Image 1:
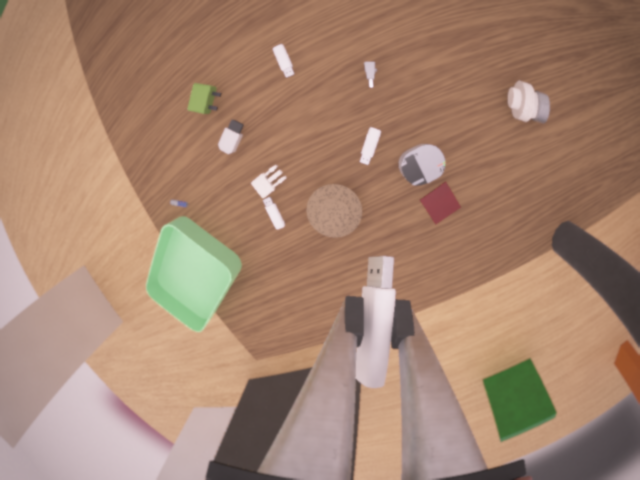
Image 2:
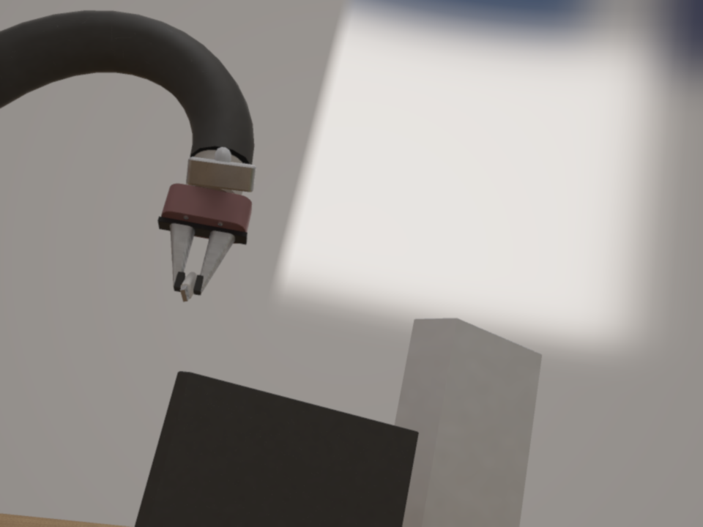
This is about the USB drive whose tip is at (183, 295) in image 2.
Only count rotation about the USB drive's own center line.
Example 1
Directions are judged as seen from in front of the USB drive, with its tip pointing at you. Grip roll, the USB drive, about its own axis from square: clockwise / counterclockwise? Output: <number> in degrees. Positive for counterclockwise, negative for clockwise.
21

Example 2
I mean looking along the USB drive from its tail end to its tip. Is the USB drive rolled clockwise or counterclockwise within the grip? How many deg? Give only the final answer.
Clockwise, 21 degrees

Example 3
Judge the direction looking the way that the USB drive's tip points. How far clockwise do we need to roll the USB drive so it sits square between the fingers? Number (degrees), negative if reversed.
-21

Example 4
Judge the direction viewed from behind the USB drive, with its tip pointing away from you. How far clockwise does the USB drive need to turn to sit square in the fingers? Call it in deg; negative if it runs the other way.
-21
